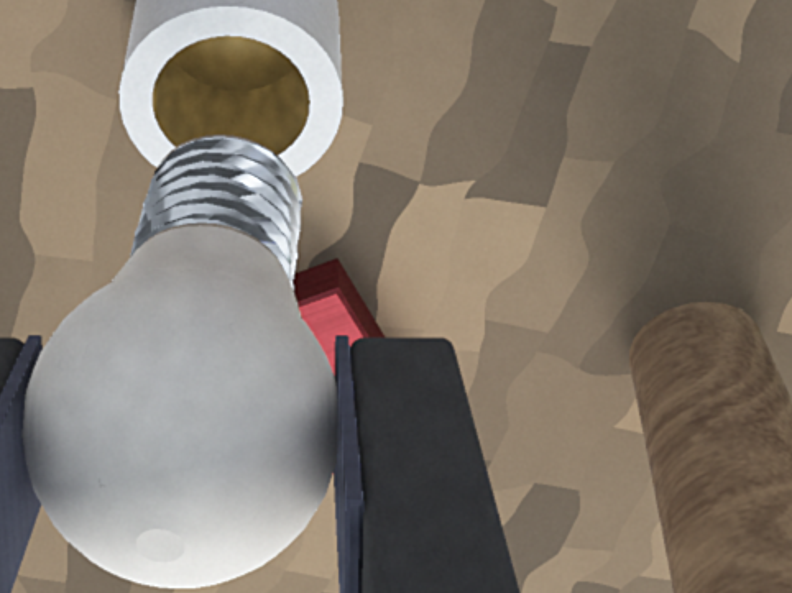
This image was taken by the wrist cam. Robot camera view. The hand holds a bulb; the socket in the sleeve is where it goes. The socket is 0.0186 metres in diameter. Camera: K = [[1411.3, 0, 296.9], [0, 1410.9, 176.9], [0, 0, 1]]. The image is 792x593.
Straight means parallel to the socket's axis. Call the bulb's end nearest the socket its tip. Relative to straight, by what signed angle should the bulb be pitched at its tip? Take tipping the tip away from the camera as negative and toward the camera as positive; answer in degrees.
+2°
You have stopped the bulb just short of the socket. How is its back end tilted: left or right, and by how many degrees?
Left, 4°
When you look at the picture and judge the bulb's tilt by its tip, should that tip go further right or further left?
The tip should go further left.
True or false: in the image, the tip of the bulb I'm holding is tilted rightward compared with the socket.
True
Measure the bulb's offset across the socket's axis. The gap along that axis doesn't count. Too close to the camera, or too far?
Too far.
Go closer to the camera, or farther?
Closer.
